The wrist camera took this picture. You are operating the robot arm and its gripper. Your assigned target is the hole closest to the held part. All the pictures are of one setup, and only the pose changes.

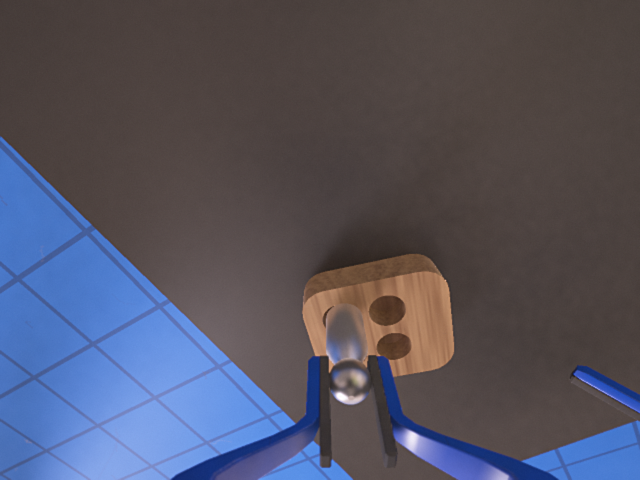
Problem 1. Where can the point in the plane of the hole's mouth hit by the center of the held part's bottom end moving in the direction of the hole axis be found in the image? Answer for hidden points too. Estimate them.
[343, 313]

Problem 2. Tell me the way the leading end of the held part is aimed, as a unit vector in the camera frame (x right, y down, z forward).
[0.02, -0.37, 0.93]

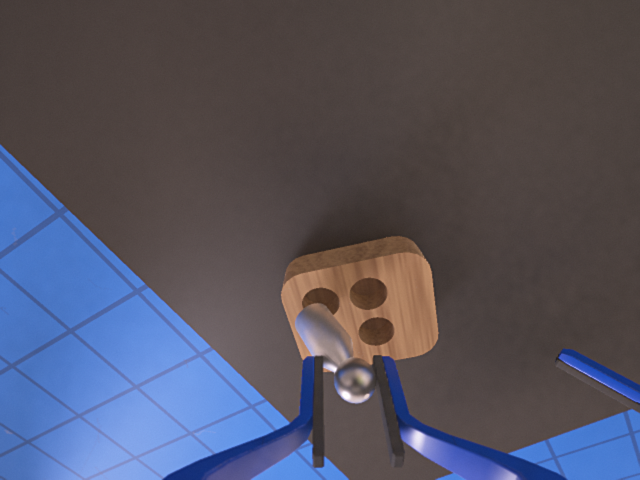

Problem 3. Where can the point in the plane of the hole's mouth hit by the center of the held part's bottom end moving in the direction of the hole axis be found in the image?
[311, 309]

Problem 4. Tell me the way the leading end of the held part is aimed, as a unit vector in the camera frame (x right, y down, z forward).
[-0.44, -0.40, 0.80]

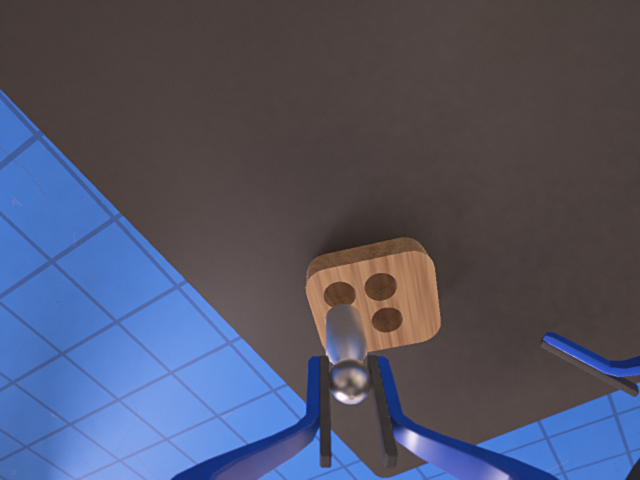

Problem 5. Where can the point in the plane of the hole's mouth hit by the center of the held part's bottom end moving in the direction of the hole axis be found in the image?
[340, 288]

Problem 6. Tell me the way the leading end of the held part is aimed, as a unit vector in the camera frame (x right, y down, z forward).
[0.01, -0.36, 0.93]
